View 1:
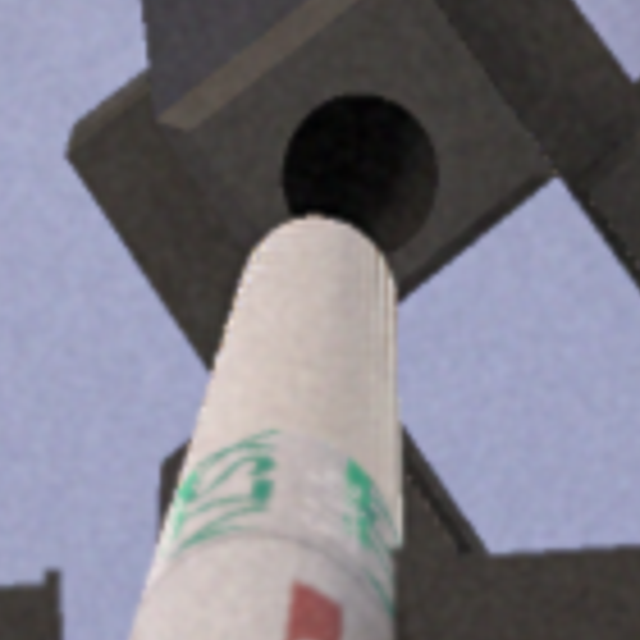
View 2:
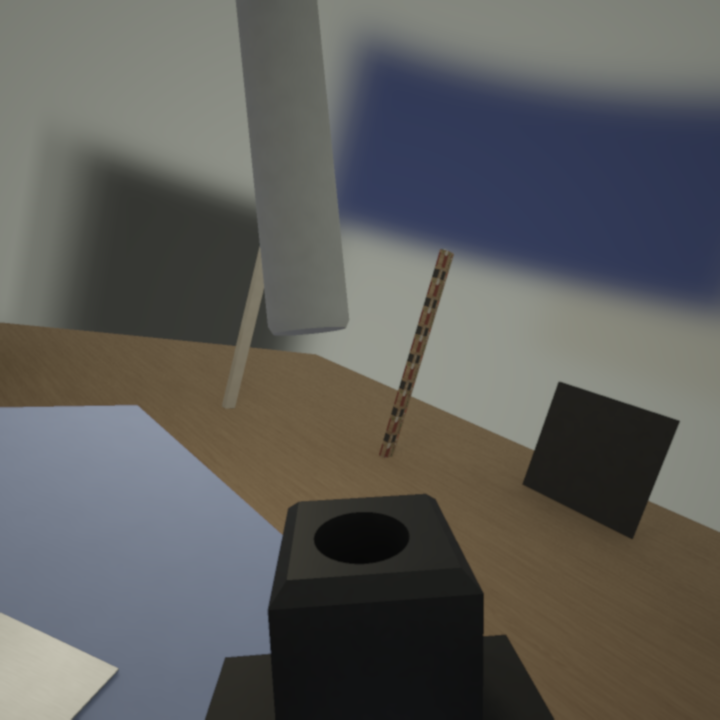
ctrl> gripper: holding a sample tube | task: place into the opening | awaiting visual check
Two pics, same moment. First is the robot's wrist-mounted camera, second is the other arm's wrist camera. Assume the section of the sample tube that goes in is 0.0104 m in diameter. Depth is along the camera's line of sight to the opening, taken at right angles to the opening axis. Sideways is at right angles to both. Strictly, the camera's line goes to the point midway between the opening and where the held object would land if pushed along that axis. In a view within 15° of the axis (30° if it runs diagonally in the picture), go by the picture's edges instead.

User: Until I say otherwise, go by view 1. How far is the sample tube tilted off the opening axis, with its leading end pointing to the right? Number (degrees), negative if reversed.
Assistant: +5
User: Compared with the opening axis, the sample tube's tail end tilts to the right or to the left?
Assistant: left
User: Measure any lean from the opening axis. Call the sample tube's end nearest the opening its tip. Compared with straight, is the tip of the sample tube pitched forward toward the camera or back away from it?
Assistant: The tip is pitched back away from the camera.
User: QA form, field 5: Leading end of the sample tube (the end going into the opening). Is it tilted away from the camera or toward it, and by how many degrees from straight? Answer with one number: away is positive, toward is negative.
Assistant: 8°
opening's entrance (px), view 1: x=360, y=175
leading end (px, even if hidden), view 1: x=318, y=300
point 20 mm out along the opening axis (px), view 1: x=397, y=254
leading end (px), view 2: x=309, y=331
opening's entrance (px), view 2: x=361, y=535
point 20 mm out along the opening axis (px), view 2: x=356, y=386
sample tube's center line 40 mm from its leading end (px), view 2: x=279, y=22
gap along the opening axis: 27 mm
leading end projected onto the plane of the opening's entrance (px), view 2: x=319, y=525
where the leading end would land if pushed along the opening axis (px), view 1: x=281, y=186
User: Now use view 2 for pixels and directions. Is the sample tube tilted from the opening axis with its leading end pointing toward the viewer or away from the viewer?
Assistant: toward
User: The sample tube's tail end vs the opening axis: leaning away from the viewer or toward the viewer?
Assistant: away
